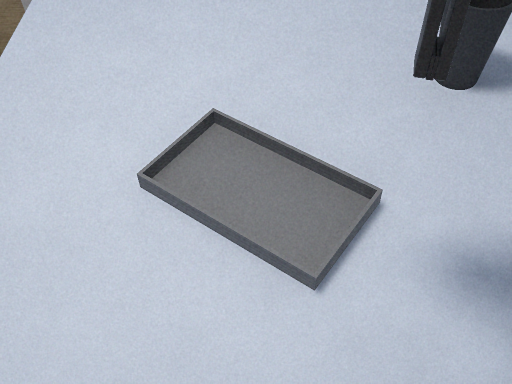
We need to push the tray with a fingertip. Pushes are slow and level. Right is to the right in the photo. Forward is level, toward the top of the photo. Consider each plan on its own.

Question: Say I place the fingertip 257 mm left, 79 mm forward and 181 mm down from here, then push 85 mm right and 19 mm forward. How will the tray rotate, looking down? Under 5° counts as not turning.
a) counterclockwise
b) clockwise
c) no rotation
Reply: b

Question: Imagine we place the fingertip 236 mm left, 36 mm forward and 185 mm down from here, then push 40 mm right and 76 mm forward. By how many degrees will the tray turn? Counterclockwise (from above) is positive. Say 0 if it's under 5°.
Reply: -28

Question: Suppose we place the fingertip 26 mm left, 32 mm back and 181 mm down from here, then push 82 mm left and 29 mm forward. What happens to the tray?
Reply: It slides, and turns clockwise by about 15° (seen from above).

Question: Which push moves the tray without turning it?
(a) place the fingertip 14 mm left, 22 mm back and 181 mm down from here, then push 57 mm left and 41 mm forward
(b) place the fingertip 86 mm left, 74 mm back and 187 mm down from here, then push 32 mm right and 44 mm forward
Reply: (a)

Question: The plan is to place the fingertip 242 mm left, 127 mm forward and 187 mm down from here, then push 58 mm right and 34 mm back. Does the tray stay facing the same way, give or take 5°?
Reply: Yes.

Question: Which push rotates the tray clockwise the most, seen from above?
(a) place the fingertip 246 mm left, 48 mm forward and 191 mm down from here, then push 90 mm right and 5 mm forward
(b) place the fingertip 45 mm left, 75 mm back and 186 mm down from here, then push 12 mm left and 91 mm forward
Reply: (a)
